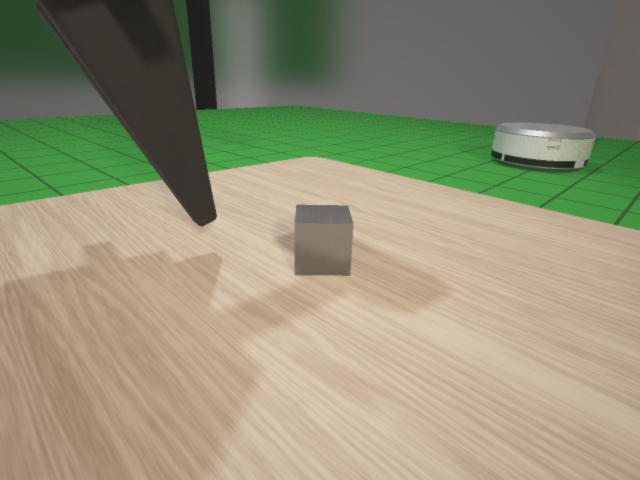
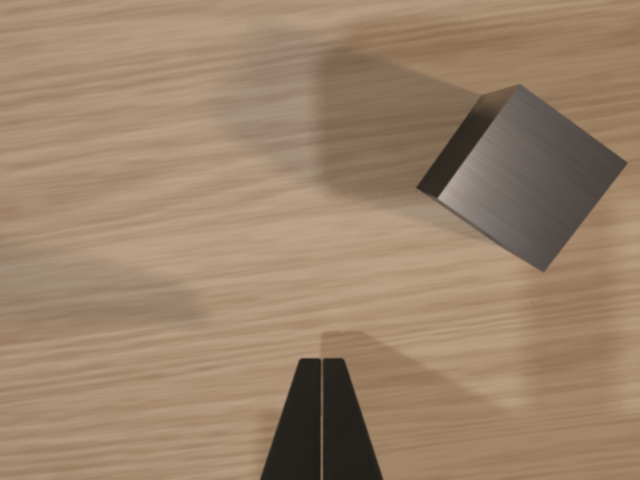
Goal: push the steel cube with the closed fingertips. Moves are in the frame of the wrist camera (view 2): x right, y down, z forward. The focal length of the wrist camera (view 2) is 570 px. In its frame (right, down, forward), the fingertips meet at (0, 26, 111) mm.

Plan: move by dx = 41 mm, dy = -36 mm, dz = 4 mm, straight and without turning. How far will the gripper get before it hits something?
About 37 mm

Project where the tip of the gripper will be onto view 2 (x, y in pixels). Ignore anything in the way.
(526, 190)
